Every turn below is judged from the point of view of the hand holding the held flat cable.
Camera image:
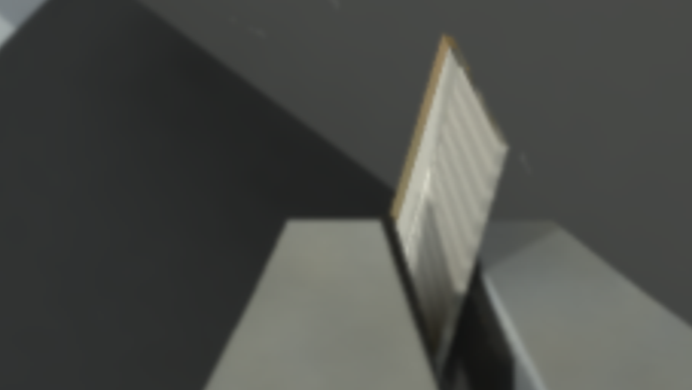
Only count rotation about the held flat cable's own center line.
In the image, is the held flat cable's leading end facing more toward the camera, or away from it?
away
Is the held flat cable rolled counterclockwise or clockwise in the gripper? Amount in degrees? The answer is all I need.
clockwise, 16°
